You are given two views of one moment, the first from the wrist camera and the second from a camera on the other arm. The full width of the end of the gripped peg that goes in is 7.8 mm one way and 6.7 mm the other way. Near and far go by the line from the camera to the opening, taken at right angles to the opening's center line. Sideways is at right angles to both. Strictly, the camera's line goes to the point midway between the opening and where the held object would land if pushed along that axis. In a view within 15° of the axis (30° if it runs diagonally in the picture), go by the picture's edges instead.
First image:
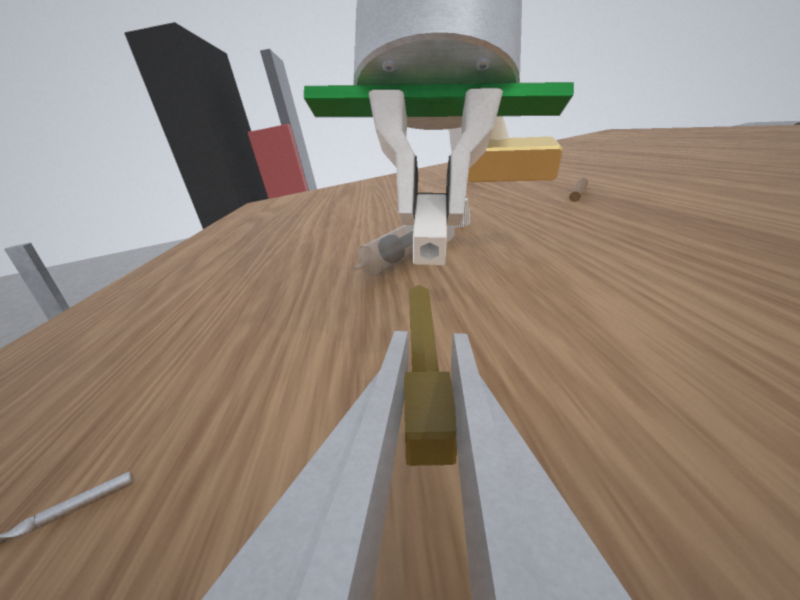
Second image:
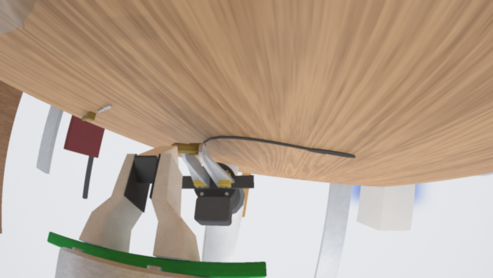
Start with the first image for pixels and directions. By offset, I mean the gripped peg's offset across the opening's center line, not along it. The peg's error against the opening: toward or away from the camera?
Away
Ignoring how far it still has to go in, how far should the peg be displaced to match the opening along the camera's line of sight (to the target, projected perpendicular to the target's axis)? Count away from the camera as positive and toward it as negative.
-2.3 mm
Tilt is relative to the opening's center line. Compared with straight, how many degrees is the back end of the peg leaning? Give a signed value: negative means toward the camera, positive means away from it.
-11°
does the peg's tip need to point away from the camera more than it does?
no
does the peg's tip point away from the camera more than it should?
yes
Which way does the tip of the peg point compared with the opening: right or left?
Left
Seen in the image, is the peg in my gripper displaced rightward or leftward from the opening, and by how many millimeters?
Leftward, 2.9 mm
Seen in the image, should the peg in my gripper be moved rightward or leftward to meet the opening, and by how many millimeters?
Rightward, 2.9 mm
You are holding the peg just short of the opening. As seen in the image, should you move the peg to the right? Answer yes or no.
Yes
